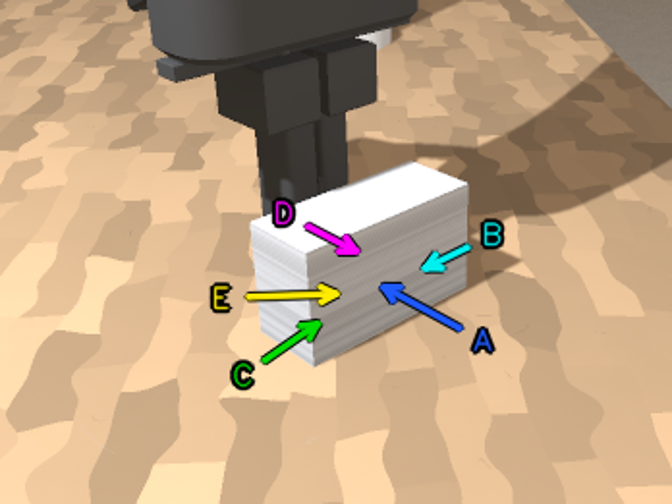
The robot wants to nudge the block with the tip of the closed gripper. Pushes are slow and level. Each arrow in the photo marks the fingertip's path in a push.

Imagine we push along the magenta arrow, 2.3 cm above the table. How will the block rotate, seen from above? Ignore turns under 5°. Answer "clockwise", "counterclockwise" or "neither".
neither
